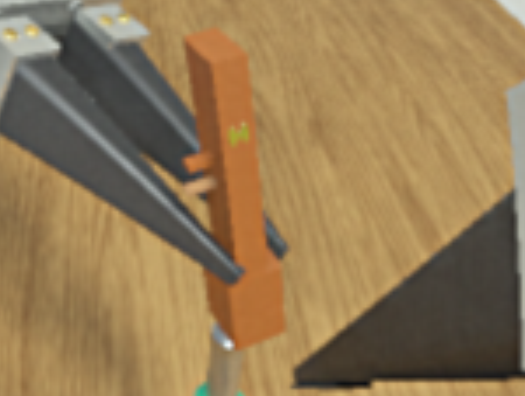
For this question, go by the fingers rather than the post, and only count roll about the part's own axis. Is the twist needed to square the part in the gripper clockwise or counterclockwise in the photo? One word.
counterclockwise
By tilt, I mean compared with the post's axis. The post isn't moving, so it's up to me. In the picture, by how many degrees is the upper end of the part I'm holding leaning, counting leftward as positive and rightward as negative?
9°
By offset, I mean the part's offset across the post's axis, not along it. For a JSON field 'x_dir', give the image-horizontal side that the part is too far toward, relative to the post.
right
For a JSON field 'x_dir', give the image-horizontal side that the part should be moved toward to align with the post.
left
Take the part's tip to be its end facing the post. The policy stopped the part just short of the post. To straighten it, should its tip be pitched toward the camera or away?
Its tip should be pitched toward the camera.
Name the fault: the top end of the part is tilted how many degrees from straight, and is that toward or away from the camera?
7 degrees toward the camera
